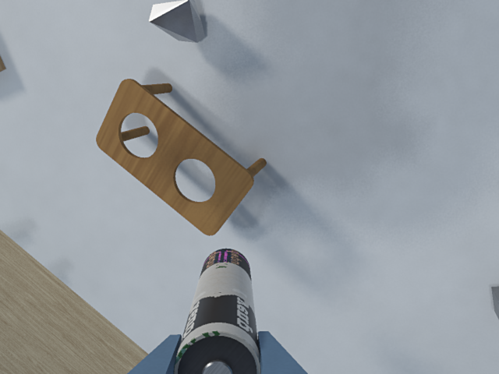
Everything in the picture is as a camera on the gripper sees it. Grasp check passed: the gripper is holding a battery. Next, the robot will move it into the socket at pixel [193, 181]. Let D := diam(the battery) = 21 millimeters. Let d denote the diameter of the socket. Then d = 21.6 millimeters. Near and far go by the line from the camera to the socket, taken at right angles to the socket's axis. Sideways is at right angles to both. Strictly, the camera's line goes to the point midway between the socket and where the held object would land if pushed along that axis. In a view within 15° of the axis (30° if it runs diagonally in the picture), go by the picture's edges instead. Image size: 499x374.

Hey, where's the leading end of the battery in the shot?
(226, 271)

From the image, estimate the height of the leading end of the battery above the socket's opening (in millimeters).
16 mm

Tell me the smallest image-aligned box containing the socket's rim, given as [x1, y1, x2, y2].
[173, 158, 215, 203]

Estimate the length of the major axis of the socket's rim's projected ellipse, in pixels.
47 px

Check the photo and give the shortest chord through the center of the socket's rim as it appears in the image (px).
39 px

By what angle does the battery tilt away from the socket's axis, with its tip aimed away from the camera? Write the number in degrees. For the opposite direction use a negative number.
22.8

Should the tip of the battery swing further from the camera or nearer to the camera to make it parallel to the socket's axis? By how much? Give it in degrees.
nearer, 22.8 degrees

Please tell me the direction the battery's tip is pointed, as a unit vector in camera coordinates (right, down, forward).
[-0.03, -0.12, 0.99]

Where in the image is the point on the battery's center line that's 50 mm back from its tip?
(221, 330)

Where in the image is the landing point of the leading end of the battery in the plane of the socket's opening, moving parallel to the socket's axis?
(238, 253)

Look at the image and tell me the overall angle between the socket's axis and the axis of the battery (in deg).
23.5 degrees
